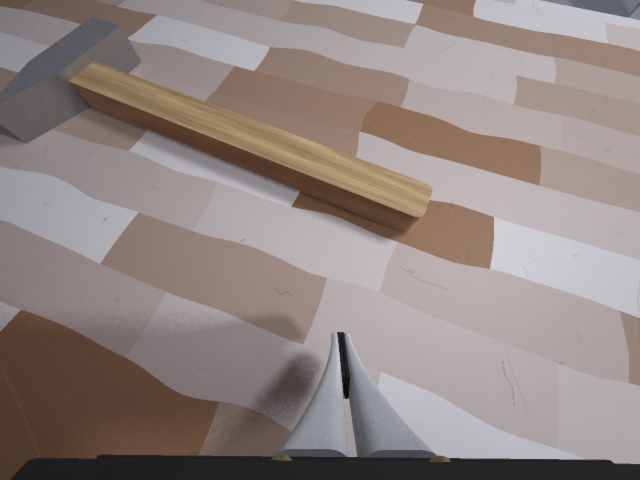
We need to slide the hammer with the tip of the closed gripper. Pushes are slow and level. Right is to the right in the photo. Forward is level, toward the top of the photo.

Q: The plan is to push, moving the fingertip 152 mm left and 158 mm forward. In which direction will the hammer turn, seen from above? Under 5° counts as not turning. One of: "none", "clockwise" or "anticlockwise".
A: anticlockwise

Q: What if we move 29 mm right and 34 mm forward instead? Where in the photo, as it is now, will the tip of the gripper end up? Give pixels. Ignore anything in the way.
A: (400, 264)
